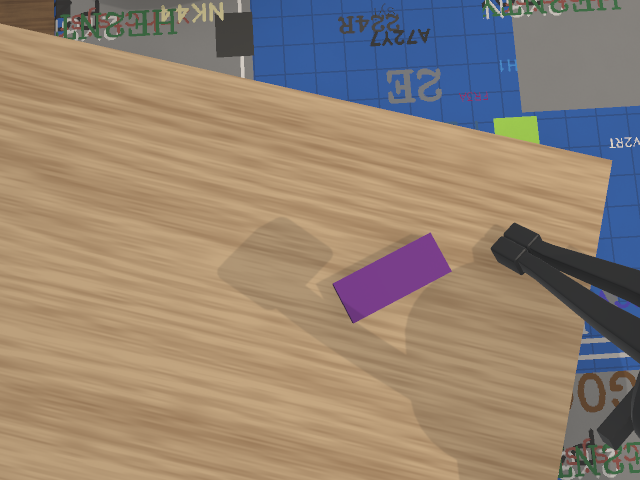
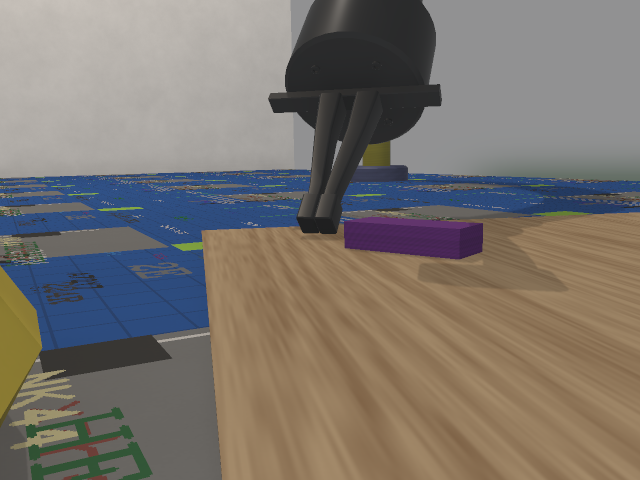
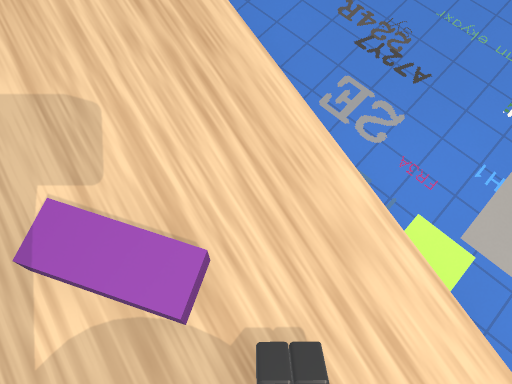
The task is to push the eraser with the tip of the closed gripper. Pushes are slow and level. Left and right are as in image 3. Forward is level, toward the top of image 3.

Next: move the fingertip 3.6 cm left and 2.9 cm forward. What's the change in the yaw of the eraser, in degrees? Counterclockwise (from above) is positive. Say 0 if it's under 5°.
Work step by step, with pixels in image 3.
The push goes from [288, 359] to [166, 258].
In image 3, it goes mostly left.
The center of mass is at [115, 260].
The push's line passes above the center of mass.
Pushing left, above the center of mass, turns it counterclockwise.
Answer: 14

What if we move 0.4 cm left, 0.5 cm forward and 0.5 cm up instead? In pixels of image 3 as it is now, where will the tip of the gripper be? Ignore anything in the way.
[275, 337]

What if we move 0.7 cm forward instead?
[287, 331]
